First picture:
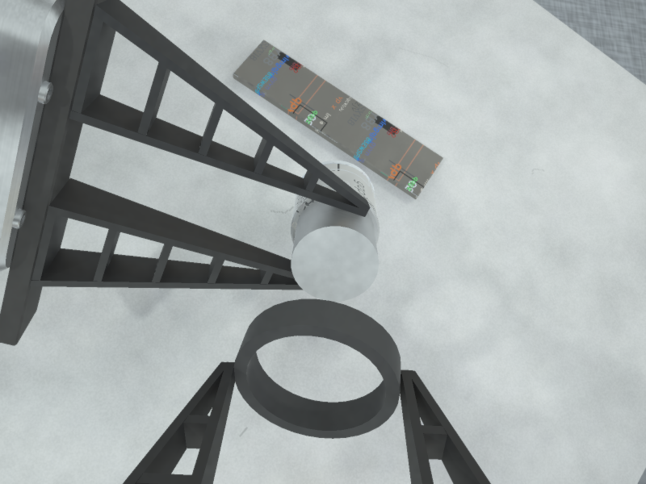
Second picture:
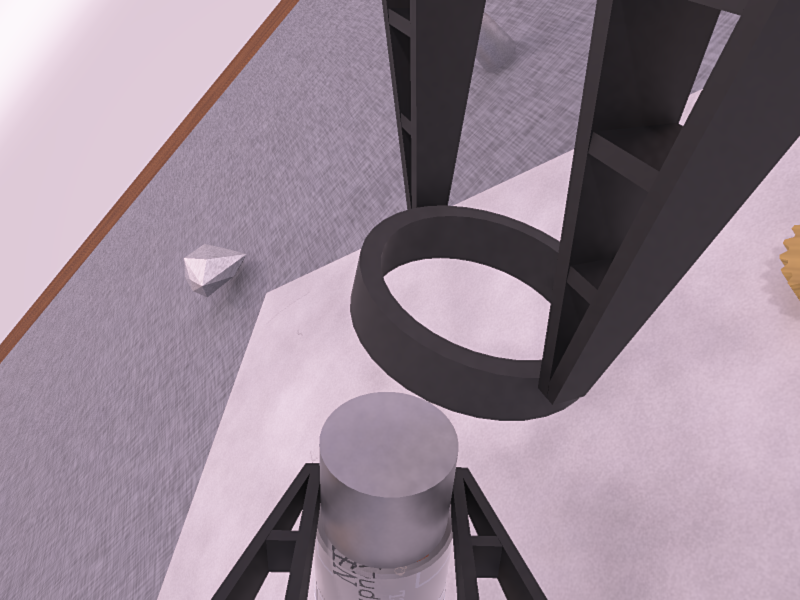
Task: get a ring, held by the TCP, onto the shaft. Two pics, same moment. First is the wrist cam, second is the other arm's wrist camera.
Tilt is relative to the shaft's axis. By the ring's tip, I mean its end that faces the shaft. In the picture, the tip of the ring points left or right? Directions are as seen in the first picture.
right
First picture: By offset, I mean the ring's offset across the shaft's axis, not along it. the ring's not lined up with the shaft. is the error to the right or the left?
to the left
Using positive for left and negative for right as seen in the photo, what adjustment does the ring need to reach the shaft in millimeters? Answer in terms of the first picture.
-3.1 mm
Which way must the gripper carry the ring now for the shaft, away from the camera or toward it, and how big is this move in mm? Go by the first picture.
Toward the camera, 11.8 mm.
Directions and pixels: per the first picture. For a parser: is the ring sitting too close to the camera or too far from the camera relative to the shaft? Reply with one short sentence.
It is too far from the camera.
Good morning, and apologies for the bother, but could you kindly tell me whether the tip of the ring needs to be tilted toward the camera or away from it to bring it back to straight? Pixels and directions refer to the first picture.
Away
